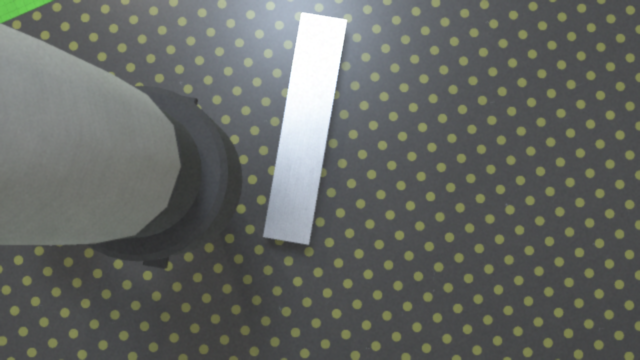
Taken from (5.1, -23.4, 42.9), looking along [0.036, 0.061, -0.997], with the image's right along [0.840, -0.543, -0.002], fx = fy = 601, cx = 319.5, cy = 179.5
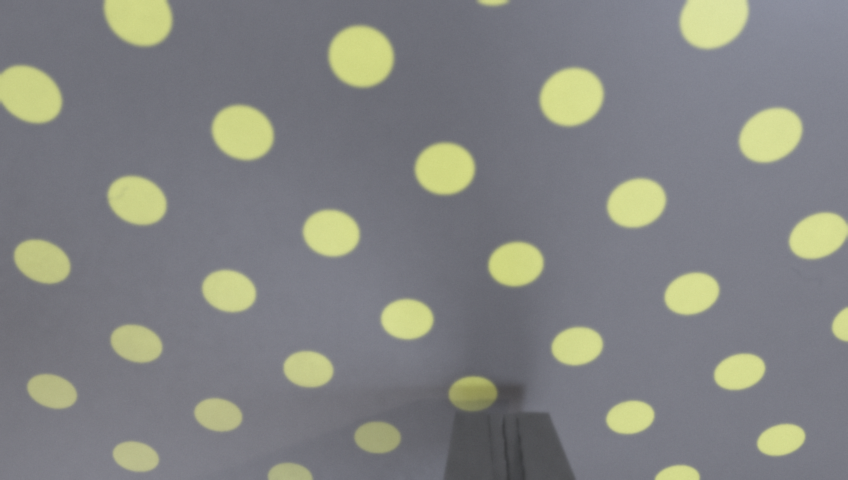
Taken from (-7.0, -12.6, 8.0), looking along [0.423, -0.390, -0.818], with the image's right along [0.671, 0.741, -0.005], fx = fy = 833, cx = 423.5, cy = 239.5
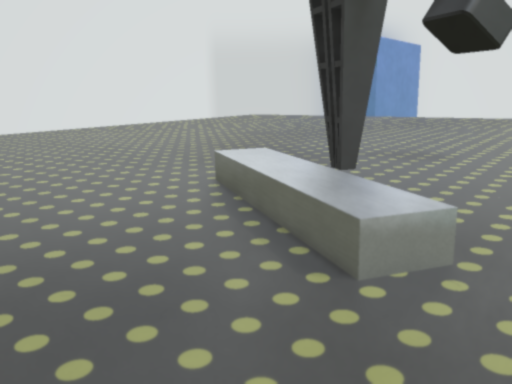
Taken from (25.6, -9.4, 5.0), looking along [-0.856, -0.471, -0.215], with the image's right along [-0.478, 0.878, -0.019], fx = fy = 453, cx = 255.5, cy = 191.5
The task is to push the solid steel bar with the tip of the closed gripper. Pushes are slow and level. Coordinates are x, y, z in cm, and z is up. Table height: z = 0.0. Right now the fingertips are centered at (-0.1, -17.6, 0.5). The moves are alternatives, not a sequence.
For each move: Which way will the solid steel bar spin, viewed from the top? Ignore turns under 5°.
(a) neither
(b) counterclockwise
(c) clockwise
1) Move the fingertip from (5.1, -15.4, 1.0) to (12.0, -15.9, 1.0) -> c
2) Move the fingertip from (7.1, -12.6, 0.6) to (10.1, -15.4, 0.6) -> c
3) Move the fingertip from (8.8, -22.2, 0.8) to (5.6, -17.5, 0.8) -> c
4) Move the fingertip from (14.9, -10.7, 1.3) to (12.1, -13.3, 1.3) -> a
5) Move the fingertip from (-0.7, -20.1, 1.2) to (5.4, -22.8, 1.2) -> b
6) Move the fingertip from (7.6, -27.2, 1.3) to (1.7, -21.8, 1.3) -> c
